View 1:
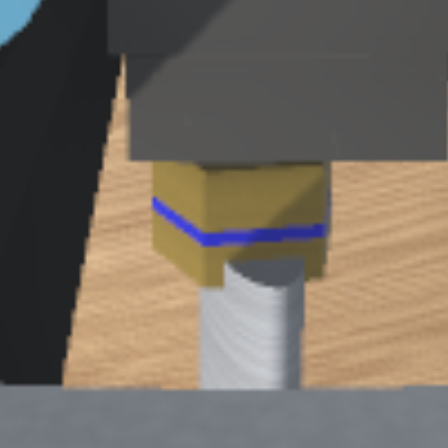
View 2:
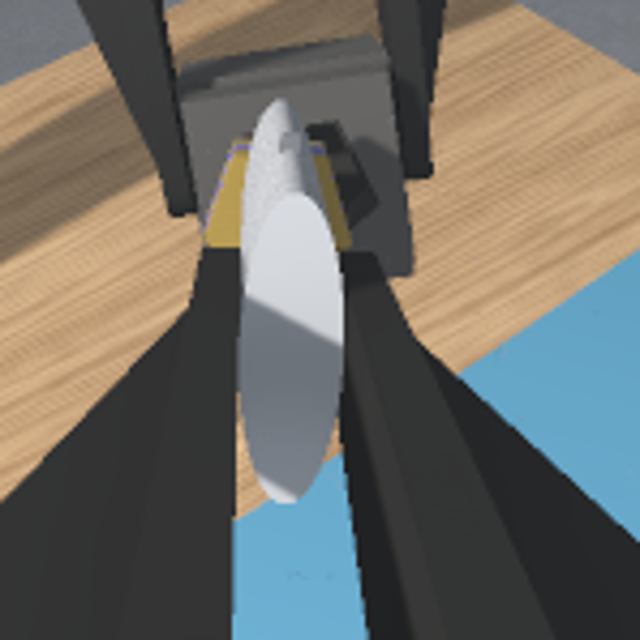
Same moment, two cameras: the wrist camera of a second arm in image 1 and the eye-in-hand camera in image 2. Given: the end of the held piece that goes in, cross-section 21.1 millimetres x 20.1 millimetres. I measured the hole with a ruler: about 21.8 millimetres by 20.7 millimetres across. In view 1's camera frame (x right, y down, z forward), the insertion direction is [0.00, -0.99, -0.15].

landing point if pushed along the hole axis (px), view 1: (248, 116)
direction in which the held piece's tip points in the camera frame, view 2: [0.00, -0.31, 0.95]
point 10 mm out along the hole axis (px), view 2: (303, 207)
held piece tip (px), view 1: (248, 144)
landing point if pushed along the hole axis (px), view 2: (276, 191)
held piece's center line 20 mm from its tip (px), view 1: (248, 306)
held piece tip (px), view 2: (276, 196)
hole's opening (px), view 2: (300, 191)
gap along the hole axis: 3.2 mm
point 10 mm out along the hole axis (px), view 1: (281, 199)

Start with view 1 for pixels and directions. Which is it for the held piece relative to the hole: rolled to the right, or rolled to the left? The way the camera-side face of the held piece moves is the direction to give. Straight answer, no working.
right
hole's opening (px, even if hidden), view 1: (282, 115)

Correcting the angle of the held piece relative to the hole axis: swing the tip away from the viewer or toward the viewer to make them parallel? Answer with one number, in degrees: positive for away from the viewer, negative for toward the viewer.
0.0
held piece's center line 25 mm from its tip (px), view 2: (280, 242)
